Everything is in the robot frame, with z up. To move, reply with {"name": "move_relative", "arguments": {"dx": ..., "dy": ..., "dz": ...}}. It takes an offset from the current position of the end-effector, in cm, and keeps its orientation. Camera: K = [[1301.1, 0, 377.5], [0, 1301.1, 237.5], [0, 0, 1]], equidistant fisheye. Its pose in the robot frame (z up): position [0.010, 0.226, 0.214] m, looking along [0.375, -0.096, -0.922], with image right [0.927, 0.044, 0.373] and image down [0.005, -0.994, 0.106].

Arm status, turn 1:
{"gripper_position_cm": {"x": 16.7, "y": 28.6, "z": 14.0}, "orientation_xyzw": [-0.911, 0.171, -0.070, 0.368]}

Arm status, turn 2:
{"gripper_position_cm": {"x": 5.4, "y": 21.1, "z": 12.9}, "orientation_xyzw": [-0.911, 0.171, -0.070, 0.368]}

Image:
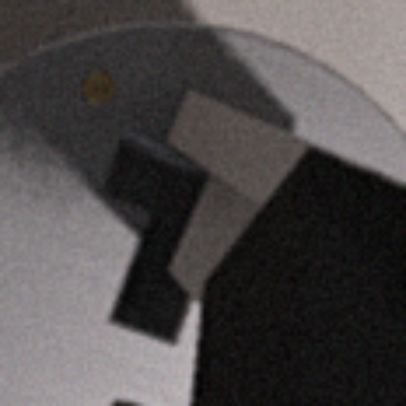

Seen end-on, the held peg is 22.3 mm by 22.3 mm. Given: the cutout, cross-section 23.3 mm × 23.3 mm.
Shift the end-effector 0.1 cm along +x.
{"name": "move_relative", "arguments": {"dx": 0.1, "dy": 0.0, "dz": 0.0}}
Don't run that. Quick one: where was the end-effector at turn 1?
{"x": 16.7, "y": 28.6, "z": 14.0}
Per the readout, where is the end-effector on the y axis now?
21.1 cm
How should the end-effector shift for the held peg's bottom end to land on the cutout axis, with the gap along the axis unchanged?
{"name": "move_relative", "arguments": {"dx": -0.6, "dy": -0.7, "dz": 0.0}}
